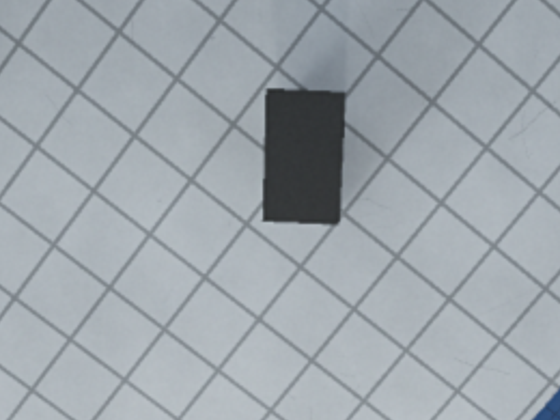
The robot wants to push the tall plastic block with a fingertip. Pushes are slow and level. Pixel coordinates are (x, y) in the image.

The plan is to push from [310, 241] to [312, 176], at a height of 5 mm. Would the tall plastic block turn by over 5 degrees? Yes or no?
No
